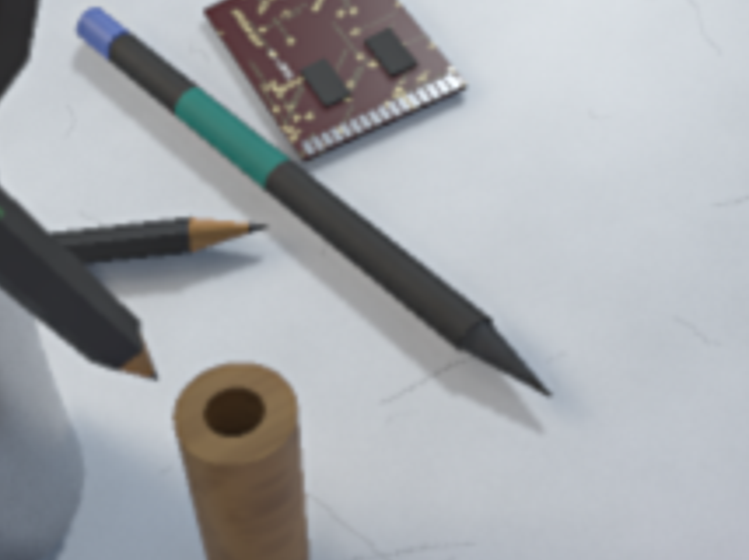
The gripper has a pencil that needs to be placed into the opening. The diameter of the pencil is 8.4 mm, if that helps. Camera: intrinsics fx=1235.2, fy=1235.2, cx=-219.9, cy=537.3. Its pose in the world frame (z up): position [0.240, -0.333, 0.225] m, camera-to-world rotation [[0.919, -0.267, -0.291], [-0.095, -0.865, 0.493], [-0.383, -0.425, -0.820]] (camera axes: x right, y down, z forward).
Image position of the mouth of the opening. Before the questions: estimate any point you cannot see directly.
[234, 412]
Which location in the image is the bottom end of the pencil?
[155, 378]
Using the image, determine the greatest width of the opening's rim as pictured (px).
63
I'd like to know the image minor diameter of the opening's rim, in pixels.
50
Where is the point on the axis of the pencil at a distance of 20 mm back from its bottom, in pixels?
[100, 329]
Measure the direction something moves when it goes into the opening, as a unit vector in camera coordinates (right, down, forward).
[0.38, 0.43, 0.82]
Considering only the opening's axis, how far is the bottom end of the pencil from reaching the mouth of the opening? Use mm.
16.8 mm
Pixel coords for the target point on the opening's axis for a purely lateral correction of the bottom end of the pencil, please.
[224, 350]
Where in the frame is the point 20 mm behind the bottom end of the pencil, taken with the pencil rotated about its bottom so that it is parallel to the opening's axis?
[134, 294]
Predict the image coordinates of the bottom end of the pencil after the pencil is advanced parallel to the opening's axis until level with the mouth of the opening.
[170, 436]
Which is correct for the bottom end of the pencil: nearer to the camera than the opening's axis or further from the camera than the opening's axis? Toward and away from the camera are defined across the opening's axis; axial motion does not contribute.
Nearer
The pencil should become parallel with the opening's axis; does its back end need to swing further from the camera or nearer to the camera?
Further
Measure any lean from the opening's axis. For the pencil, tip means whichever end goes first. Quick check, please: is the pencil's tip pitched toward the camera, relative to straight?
No
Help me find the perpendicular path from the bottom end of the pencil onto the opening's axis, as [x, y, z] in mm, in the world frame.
[9.7, 1.1, 0.0]
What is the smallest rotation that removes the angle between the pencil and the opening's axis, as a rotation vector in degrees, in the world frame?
[-8, 15, 0]
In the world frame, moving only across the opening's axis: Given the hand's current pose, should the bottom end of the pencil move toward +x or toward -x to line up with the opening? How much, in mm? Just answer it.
9.7 mm +x
